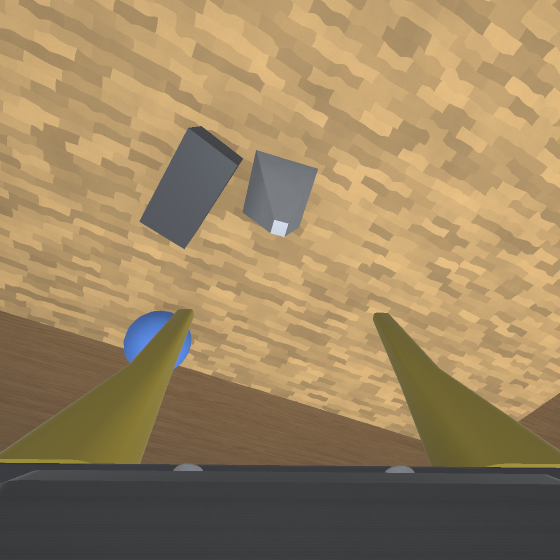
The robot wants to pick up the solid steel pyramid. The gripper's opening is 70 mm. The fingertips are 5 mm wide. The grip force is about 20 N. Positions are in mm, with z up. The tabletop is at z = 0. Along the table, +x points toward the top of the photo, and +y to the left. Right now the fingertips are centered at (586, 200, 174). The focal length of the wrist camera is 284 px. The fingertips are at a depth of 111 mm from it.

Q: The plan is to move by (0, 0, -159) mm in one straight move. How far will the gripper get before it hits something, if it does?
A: About 136 mm
